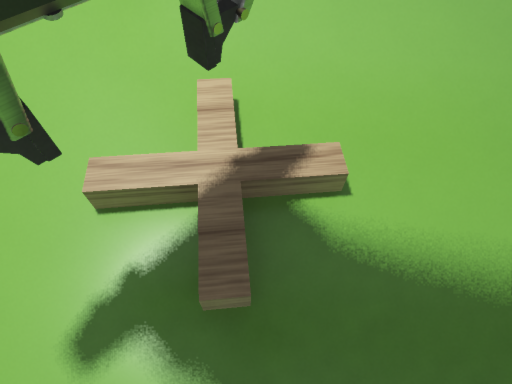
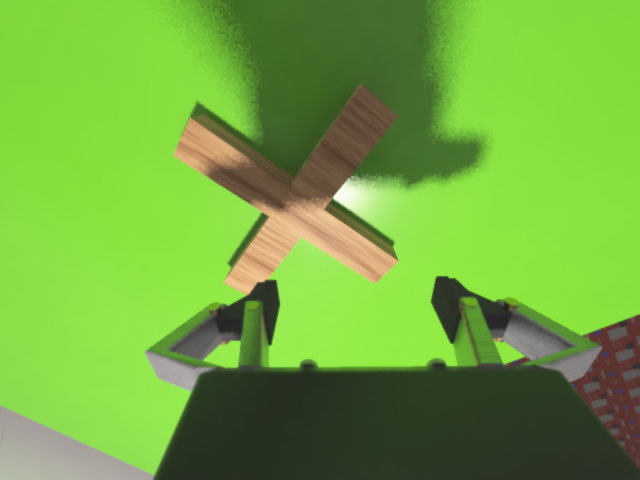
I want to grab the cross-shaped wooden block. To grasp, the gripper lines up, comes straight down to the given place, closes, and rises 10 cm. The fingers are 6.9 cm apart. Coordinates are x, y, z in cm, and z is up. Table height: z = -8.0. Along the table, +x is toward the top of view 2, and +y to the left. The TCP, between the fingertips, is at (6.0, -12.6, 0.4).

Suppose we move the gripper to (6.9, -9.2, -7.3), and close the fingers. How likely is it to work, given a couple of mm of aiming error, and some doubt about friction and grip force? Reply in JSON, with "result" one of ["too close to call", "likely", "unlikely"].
{"result": "too close to call"}

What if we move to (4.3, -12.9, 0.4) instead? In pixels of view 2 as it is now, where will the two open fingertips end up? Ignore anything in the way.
(287, 320) and (431, 318)

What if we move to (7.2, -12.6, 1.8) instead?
(271, 292) and (450, 289)

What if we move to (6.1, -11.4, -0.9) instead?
(257, 273) and (397, 270)

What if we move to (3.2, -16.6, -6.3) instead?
(352, 262) and (450, 260)

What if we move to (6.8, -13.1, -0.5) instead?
(291, 267) and (441, 263)

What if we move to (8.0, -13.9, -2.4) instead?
(308, 226) and (446, 222)

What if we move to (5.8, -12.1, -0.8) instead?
(271, 279) and (411, 277)

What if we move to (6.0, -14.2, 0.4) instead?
(313, 292) and (468, 289)
